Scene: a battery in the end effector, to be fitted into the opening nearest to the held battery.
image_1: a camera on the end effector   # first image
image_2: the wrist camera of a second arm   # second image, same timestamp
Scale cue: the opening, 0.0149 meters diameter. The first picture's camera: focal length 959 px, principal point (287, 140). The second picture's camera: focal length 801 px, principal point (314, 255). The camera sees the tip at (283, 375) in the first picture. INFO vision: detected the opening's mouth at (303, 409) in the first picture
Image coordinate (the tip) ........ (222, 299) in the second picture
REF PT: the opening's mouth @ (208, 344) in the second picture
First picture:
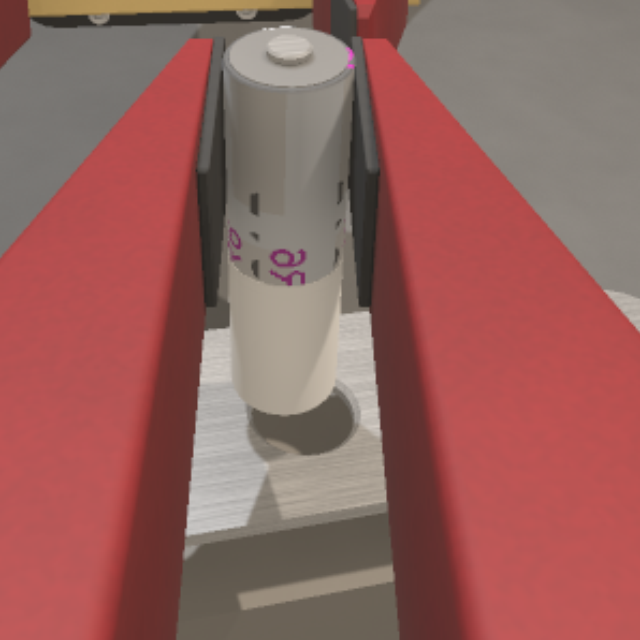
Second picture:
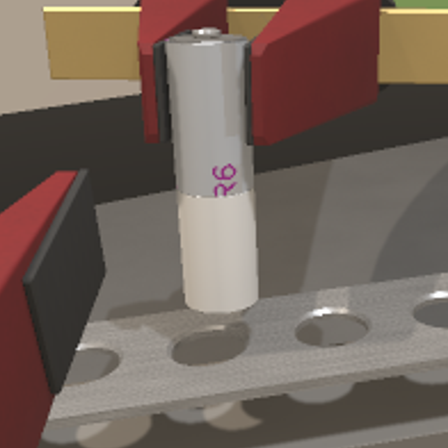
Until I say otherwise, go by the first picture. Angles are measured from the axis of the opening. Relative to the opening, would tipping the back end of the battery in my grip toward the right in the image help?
Yes

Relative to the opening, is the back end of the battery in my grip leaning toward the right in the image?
No

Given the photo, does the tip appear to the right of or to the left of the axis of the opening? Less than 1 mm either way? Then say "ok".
left

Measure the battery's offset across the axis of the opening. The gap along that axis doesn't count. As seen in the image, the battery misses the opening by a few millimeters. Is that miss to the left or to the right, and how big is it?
To the left, 3 mm

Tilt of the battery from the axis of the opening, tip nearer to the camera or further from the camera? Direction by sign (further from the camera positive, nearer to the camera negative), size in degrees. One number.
3

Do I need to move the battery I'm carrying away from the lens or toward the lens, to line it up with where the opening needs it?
I need to move it away from the lens.

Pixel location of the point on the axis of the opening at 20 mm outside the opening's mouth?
(315, 303)

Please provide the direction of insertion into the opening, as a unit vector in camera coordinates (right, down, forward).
[-0.07, 0.85, 0.52]

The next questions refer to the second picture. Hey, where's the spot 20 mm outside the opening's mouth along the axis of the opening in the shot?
(195, 252)

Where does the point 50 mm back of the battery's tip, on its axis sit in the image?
(206, 37)

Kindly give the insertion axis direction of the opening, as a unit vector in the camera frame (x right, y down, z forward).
[0.07, 0.92, 0.39]

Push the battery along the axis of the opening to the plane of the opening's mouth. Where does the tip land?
(227, 338)

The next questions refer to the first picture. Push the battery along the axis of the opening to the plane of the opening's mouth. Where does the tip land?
(279, 420)
